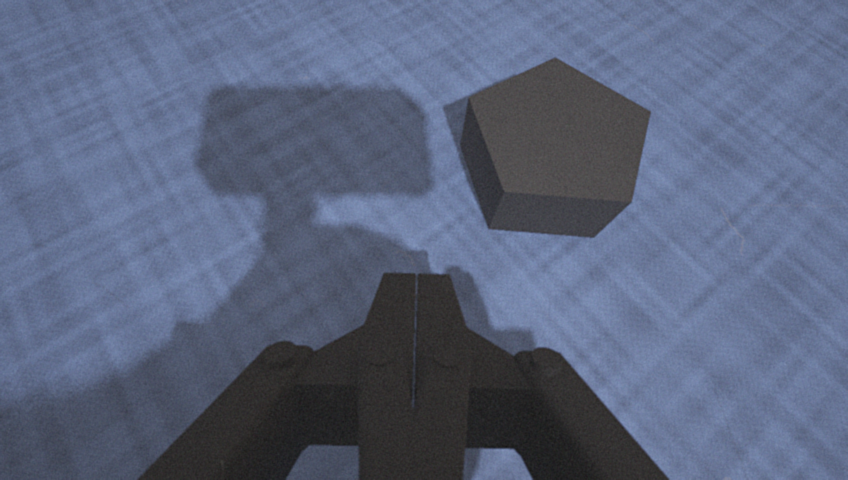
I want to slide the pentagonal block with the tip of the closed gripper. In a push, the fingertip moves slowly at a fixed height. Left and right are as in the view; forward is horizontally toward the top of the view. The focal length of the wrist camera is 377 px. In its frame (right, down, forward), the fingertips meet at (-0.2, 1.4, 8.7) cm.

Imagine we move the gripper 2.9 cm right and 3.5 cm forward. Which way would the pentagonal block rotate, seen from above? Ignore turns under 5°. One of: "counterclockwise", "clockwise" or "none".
none

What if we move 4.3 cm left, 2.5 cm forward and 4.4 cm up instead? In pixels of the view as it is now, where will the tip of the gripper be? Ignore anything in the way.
(131, 55)

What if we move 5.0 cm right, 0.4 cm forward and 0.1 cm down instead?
(626, 284)

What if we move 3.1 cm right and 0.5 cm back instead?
(553, 323)
